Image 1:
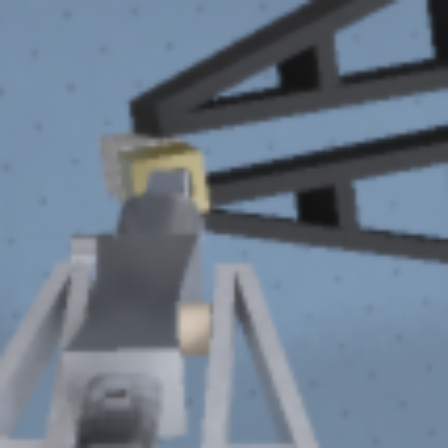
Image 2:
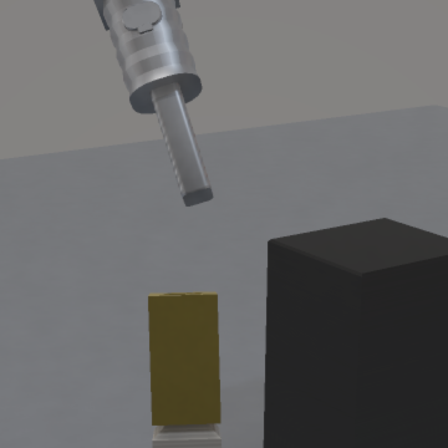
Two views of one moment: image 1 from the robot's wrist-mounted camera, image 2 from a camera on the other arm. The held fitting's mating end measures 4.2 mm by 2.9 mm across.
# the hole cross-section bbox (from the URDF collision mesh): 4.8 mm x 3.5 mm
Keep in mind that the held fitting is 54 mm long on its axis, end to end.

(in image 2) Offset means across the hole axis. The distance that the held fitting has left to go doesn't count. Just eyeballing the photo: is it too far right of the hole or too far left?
It's too far right.
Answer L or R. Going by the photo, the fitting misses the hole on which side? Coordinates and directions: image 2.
R
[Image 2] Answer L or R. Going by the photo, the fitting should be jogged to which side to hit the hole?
L
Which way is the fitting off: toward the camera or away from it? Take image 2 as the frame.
Away from the camera, 1.2 mm.
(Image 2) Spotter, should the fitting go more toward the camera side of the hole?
Yes
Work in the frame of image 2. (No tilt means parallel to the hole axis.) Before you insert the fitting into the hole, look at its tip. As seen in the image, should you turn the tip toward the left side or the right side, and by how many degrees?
The left side, 15 degrees
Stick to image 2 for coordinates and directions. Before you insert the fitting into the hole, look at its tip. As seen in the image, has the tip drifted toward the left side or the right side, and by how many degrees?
The right side, 15 degrees
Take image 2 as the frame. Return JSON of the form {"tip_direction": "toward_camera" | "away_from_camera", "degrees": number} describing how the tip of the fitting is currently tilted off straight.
{"tip_direction": "toward_camera", "degrees": 16}
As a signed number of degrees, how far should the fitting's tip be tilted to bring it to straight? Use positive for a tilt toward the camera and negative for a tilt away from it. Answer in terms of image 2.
-16°
